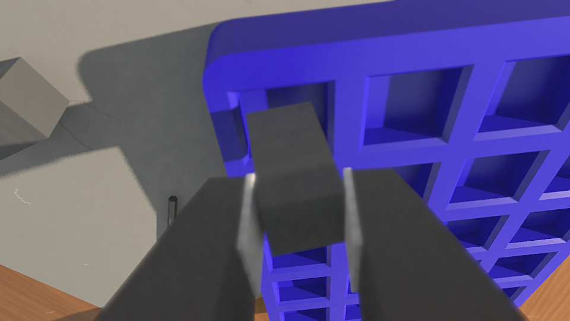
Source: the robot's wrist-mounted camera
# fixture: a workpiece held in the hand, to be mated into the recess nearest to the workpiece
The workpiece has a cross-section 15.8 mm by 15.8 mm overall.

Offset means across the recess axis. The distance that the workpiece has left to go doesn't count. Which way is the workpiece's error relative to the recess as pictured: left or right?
Left
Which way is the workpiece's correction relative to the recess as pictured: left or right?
Right
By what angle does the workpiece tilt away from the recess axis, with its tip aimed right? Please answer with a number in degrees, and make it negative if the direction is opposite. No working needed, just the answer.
-6
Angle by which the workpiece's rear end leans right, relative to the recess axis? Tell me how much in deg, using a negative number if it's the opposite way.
6
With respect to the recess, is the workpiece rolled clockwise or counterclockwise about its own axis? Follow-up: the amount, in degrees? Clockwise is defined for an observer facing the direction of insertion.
1° counterclockwise
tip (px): [281, 133]
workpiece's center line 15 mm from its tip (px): [292, 174]
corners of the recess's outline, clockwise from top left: [234, 96], [328, 85], [328, 153], [249, 162]
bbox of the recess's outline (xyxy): [234, 85, 328, 162]
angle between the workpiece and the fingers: 11°
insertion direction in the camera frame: [-0.07, -0.71, 0.70]
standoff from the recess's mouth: 2.7 mm
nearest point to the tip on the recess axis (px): [286, 134]
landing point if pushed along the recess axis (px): [281, 126]
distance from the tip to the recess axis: 1.3 mm
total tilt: 6°
